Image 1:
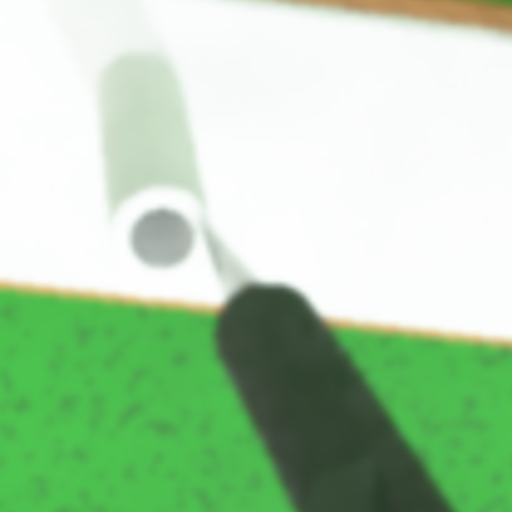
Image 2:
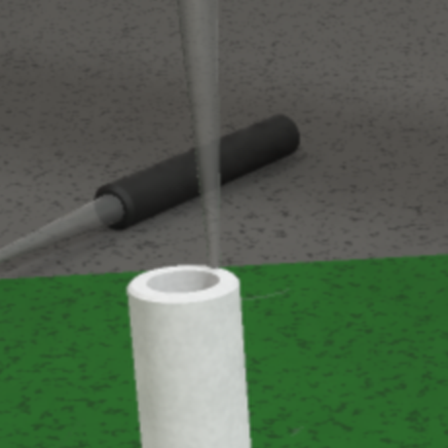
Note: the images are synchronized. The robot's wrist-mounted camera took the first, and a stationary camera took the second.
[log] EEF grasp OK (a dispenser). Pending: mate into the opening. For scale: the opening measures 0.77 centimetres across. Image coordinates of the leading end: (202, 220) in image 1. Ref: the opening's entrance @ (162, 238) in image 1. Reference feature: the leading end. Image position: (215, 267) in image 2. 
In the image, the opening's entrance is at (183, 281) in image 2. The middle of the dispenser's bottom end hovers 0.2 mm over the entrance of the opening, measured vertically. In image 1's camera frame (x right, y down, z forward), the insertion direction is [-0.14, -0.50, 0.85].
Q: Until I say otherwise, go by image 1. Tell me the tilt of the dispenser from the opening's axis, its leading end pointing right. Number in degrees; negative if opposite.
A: -4
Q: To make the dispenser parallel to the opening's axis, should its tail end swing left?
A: yes
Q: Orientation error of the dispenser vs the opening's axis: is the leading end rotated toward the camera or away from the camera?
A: away
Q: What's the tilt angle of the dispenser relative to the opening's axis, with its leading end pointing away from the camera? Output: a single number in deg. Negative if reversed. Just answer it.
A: 8
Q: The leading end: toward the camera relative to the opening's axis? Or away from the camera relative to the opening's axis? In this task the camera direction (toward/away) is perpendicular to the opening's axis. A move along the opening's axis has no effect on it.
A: toward
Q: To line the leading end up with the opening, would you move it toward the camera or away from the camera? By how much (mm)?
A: away, 1 mm
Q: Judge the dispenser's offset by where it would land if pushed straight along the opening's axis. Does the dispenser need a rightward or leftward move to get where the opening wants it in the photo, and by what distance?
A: Leftward, 5 mm
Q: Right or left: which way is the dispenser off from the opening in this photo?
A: It's off to the right.
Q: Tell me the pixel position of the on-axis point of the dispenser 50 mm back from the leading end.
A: (272, 340)
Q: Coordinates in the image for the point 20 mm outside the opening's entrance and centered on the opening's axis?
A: (173, 309)
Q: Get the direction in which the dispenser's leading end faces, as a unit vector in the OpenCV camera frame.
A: [-0.20, -0.37, 0.91]
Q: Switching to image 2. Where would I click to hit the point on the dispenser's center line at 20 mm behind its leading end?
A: (202, 81)
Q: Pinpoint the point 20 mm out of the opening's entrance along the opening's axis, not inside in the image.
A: (168, 96)
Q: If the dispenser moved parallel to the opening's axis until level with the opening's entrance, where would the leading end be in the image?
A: (215, 269)
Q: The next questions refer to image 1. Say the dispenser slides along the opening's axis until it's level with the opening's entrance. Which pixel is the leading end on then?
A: (202, 219)
